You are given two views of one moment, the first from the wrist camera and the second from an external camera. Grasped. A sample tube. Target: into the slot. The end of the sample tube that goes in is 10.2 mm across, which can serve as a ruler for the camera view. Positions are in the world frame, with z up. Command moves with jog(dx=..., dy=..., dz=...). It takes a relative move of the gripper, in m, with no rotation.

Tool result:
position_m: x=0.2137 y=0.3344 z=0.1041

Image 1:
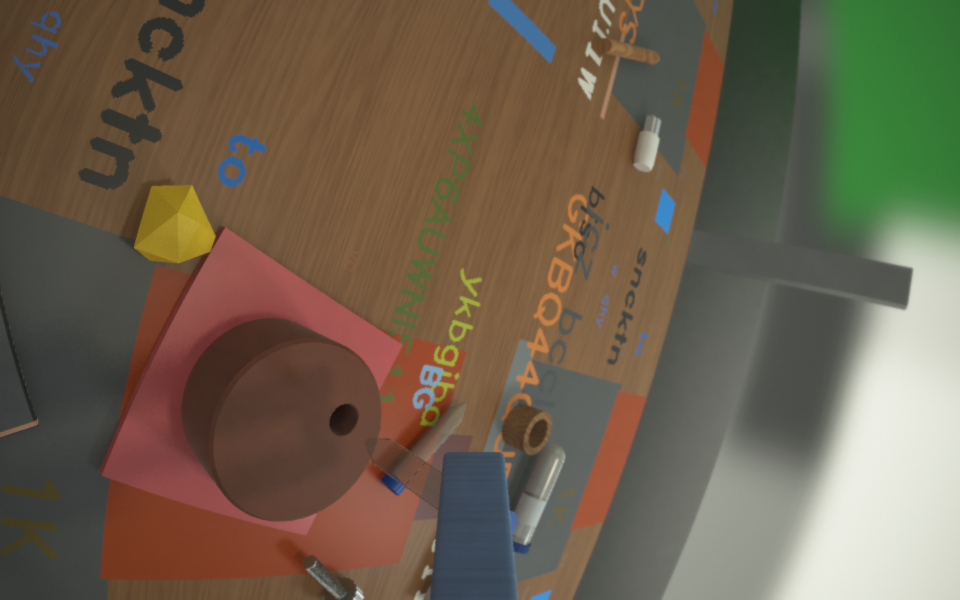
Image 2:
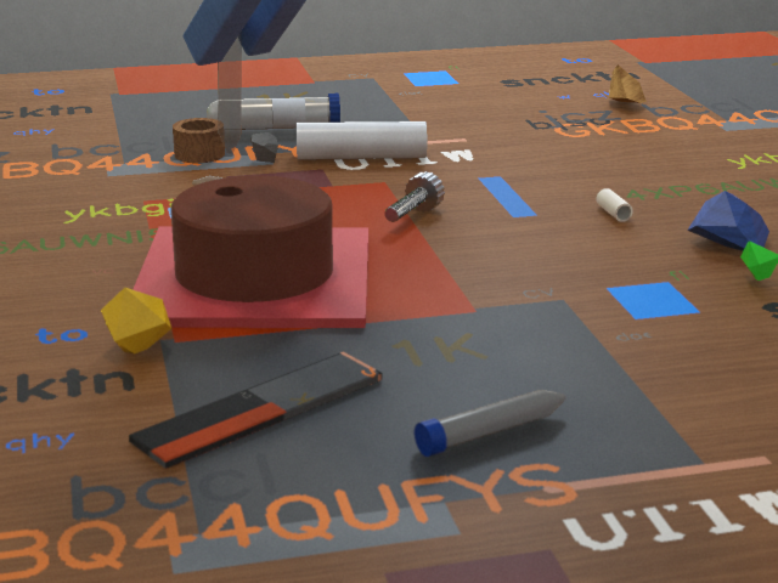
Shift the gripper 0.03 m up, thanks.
jog(dx=0.0000, dy=0.0000, dz=0.0300)
